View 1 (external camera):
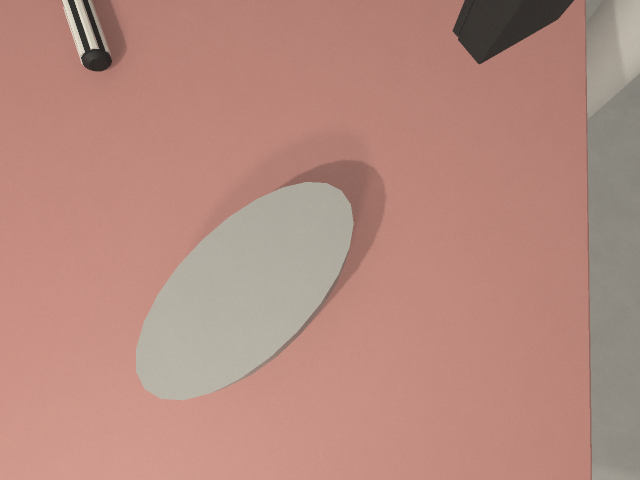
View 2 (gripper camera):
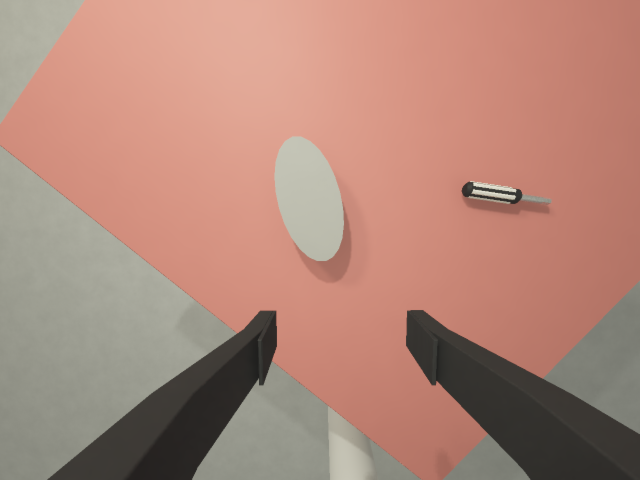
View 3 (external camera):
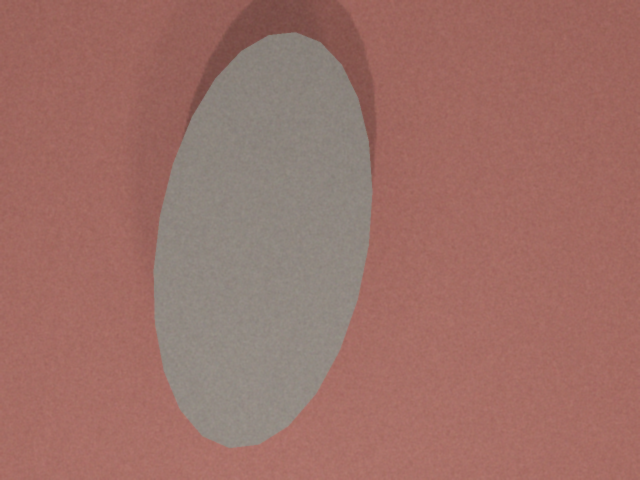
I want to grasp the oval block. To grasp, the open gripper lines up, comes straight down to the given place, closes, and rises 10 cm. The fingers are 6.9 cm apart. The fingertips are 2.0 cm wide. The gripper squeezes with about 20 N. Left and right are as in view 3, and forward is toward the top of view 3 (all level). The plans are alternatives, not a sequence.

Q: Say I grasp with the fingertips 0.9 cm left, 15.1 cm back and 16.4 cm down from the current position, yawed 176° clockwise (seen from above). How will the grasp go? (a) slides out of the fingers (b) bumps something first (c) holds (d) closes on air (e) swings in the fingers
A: a

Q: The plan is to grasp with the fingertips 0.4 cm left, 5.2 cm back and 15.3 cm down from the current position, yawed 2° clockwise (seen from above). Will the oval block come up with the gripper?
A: No

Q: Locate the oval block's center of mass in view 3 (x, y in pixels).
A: (267, 238)

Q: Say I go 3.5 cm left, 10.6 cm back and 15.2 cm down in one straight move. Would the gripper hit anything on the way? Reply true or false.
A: true

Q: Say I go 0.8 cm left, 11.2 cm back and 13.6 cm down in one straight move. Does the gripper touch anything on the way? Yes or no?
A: No

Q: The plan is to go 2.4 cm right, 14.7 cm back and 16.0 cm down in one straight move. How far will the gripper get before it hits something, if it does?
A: About 19.8 cm

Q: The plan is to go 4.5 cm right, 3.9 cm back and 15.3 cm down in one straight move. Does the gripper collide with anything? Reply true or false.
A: true

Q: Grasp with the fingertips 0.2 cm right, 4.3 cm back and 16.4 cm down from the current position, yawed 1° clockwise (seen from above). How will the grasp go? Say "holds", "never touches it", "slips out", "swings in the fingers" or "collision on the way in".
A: holds
